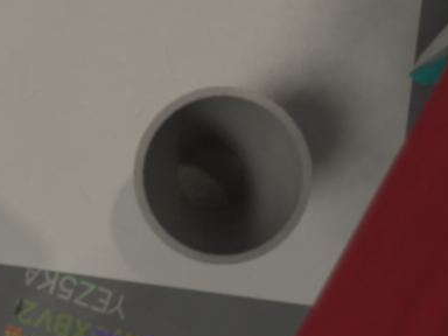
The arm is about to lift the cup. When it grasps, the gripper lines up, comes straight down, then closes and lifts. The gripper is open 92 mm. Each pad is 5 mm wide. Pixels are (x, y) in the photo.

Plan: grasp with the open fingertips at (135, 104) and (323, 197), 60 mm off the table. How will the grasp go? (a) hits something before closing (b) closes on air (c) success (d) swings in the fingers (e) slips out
c
